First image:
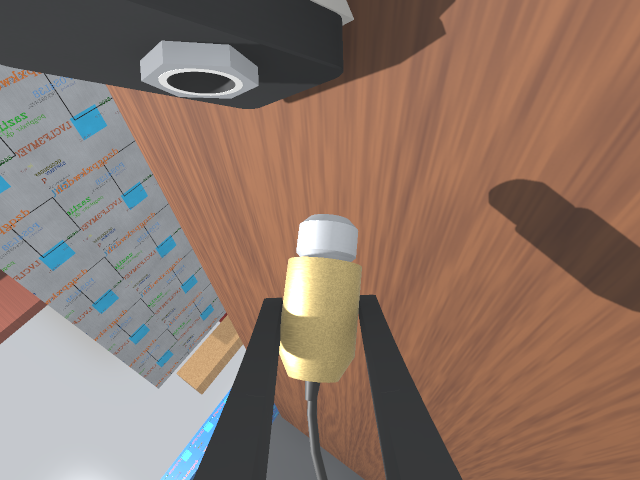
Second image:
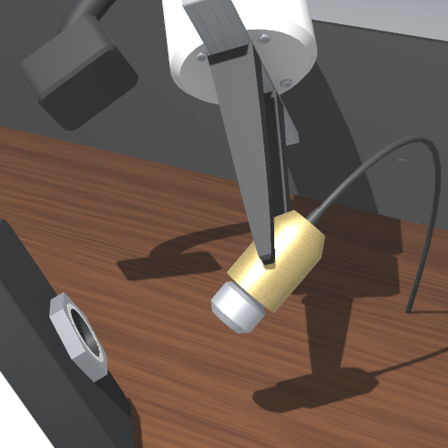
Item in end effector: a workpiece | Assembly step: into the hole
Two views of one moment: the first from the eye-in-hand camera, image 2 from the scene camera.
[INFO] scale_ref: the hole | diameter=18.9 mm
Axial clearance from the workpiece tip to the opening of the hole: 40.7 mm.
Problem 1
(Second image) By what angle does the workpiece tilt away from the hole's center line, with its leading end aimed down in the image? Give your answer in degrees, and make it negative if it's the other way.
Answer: 19
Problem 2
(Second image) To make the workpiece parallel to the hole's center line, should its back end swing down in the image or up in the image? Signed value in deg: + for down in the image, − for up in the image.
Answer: 19
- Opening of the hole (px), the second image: [85, 332]
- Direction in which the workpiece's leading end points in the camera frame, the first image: [0.11, -0.97, 0.21]
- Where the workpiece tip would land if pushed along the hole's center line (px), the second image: [130, 378]
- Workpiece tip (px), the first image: [329, 220]
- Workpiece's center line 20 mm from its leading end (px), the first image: [323, 283]
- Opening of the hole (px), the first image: [201, 83]
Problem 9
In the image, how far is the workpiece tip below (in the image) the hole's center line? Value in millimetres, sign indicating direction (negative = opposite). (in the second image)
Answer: 21.8
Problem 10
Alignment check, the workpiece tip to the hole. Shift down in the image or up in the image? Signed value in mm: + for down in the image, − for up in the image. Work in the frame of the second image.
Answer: -21.8
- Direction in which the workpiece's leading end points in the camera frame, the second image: [-0.65, 0.76, 0.03]
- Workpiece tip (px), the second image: [225, 321]
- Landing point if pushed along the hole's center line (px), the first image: [325, 86]
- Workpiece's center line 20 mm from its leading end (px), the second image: [261, 280]
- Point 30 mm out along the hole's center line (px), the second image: [160, 288]
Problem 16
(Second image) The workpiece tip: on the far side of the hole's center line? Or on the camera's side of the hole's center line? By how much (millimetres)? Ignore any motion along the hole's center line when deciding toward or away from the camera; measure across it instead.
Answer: 29.1 mm to the far side
